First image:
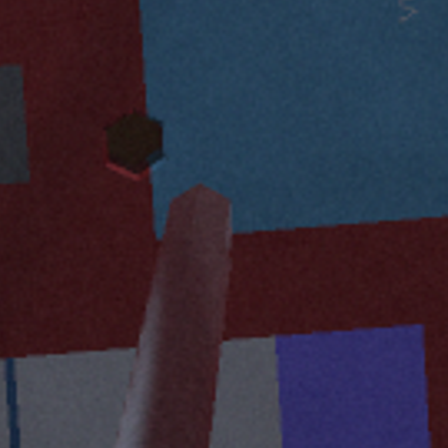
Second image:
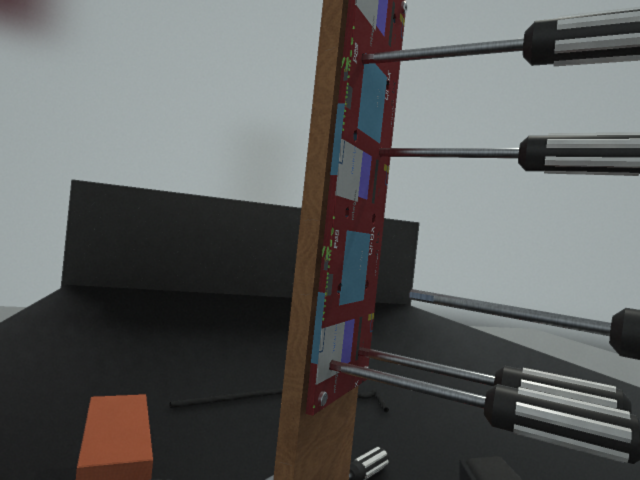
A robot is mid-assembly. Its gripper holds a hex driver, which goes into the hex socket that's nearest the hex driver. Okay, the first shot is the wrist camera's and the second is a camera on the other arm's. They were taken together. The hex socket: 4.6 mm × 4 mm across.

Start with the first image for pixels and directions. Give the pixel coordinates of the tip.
(201, 215)
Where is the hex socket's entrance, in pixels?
(135, 144)
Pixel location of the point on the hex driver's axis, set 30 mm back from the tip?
(174, 377)
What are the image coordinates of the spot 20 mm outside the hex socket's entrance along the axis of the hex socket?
(164, 213)
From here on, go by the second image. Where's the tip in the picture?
(410, 294)
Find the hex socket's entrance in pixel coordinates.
(339, 288)
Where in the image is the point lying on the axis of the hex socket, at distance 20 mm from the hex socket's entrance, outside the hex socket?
(385, 296)
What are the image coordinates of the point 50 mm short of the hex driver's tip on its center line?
(554, 319)
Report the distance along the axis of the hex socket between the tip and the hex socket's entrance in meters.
0.0295 m
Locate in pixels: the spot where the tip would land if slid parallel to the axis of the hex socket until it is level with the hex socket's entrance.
(341, 283)
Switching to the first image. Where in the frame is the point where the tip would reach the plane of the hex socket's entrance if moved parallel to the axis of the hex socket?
(152, 114)
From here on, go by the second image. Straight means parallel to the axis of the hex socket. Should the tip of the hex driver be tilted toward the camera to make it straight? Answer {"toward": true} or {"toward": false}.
{"toward": true}
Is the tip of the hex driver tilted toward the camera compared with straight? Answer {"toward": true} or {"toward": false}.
{"toward": false}
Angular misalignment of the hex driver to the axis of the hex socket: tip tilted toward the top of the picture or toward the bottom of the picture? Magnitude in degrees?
up, 1.3°
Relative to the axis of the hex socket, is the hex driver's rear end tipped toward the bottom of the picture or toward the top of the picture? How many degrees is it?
down, 1.3°
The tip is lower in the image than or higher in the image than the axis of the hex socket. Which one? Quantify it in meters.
higher, 0.0022 m
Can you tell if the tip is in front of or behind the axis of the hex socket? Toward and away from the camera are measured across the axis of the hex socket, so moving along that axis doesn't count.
behind
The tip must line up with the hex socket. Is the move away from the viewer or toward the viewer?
toward
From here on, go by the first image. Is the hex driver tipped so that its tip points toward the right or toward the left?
Its tip points toward the right.
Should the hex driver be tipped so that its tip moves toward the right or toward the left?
Its tip should move toward the left.
